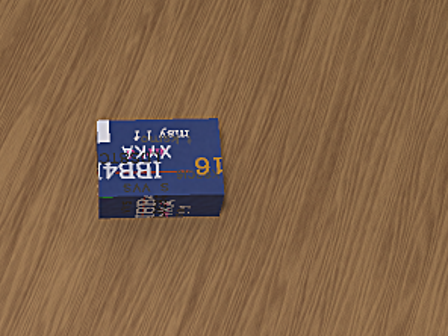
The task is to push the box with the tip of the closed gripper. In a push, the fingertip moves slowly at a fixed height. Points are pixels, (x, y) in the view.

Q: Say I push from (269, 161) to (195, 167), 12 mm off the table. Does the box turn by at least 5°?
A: No
